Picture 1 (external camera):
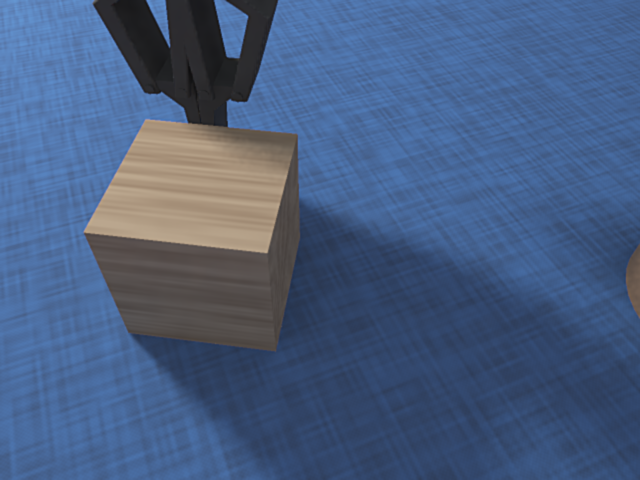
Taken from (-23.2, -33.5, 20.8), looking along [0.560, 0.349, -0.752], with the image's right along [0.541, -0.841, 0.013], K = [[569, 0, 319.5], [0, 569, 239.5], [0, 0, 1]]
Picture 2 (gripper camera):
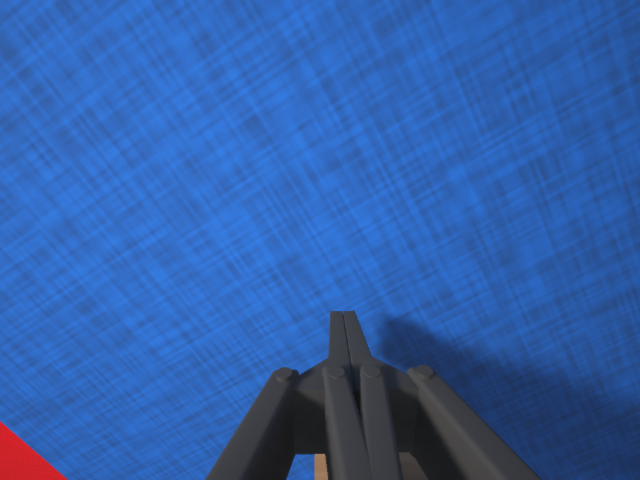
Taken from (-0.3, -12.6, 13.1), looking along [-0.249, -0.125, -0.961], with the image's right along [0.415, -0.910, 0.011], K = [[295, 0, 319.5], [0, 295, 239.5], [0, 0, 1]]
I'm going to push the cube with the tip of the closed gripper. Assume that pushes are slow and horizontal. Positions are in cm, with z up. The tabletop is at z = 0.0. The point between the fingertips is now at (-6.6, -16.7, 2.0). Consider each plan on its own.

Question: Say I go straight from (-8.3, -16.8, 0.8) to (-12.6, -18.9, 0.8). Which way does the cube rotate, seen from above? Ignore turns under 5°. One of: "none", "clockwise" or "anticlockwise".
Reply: anticlockwise

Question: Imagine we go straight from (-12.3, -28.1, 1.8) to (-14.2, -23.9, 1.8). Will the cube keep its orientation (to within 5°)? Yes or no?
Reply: No

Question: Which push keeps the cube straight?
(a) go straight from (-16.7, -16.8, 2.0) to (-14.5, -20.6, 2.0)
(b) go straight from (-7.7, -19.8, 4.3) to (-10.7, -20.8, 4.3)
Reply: (b)
